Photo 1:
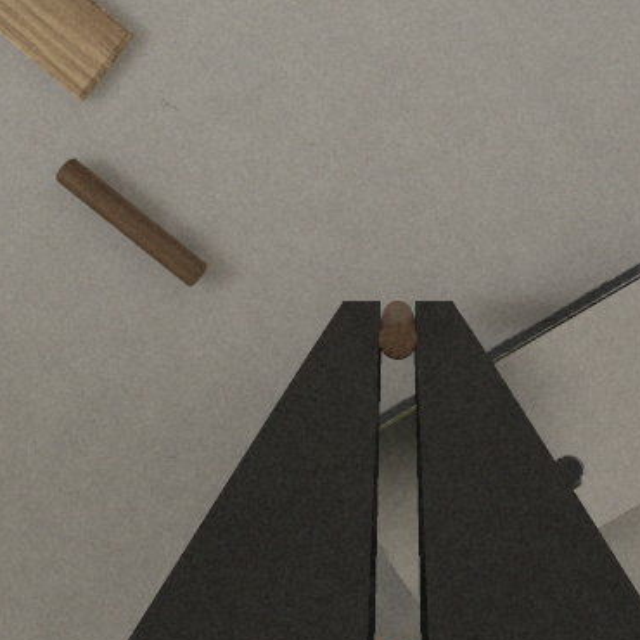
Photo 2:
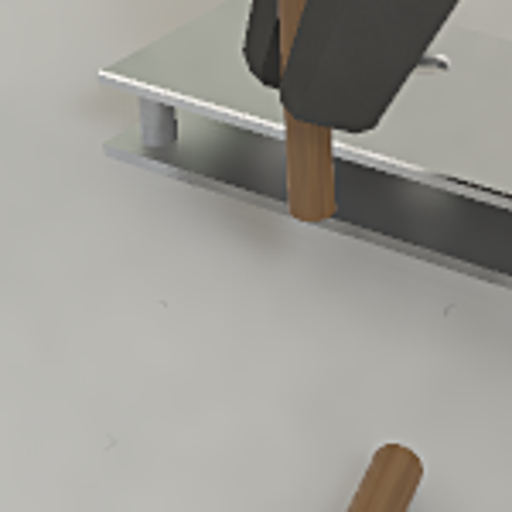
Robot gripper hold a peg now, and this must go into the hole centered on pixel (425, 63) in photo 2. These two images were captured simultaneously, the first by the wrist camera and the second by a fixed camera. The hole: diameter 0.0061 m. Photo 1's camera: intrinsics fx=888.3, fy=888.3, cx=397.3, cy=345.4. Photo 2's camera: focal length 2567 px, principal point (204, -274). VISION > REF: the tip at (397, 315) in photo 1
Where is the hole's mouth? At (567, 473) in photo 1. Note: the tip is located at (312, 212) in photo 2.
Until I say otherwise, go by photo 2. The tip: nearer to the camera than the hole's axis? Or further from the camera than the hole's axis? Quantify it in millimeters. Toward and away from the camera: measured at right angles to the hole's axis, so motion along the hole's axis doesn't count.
nearer, 40.7 mm

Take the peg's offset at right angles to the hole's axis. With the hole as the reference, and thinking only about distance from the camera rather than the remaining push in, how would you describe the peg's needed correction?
Further from the camera
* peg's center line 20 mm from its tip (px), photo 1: (397, 330)
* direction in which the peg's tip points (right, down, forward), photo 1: [0.00, -0.15, 0.99]
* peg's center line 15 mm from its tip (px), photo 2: (306, 97)
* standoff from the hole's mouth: 0.2 mm
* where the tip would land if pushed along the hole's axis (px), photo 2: (312, 213)
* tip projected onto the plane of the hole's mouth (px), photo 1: (397, 315)
